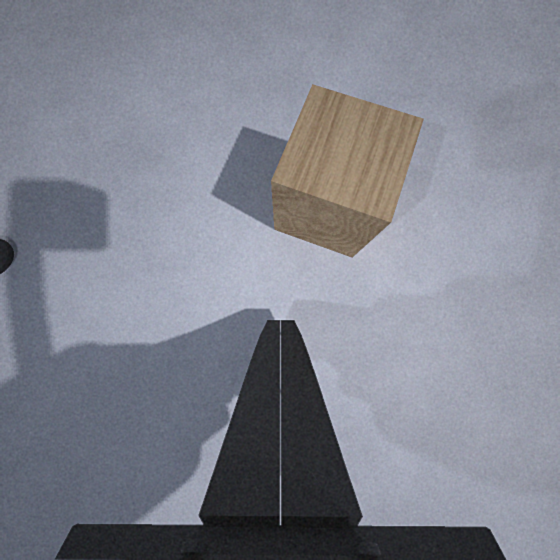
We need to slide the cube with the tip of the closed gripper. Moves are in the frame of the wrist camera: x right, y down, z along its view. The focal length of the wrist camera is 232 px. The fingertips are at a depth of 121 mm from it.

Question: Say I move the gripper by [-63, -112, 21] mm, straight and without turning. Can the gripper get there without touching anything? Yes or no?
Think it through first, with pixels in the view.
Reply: Path of the gripper's tip: [280, 329] to [177, 137]
Height above the table: 12 mm to 12 mm
Nothing is in the way.
Answer: Yes

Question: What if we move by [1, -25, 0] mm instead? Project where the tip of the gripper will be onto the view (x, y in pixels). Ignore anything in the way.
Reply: [283, 281]
